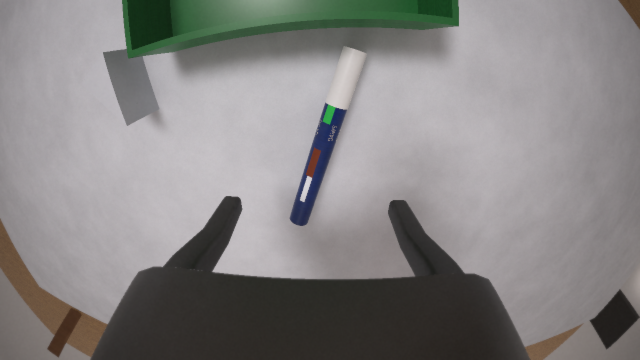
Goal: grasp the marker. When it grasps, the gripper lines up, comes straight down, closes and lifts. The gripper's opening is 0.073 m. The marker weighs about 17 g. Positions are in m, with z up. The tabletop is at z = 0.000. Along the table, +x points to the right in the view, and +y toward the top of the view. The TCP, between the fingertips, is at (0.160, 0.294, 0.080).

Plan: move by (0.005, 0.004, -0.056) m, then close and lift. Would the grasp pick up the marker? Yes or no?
No

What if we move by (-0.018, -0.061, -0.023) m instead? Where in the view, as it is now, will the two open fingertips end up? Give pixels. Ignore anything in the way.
(239, 257) and (343, 261)

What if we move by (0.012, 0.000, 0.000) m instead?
(265, 205) and (411, 207)

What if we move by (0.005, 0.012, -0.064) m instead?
(270, 137) and (375, 140)

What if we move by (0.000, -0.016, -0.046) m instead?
(262, 186) and (370, 189)

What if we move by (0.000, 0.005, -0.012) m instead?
(245, 184) and (384, 187)

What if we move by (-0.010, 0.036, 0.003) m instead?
(208, 137) and (377, 140)

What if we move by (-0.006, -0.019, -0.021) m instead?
(245, 211) and (366, 214)
